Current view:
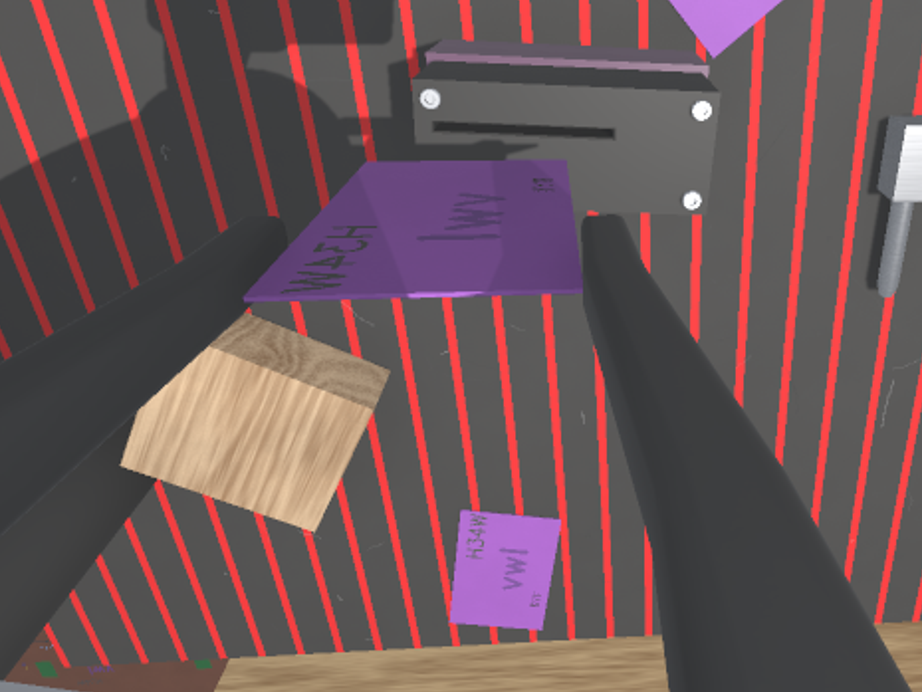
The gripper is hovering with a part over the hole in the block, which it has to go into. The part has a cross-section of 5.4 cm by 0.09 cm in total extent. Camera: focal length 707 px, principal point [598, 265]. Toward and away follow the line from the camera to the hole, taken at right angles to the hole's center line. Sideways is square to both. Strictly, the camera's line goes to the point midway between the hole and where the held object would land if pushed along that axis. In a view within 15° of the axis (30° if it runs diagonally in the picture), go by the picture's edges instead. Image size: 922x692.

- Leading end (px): [467, 161]
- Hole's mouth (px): [523, 130]
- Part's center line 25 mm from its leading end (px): [457, 188]
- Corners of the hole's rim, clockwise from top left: [432, 122], [614, 129], [613, 138], [433, 131]
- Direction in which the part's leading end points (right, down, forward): [-0.08, -0.39, 0.92]
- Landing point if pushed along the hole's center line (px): [480, 135]
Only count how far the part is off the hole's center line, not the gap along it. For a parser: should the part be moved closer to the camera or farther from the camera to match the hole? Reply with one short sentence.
It should be moved closer to the camera.
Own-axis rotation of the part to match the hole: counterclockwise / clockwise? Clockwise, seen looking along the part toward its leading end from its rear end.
Clockwise
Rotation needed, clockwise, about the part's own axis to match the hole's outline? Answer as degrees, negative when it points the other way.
2
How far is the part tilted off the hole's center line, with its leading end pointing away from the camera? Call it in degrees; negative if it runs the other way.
3
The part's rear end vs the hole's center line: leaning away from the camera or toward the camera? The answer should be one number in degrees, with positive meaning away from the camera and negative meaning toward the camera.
-3
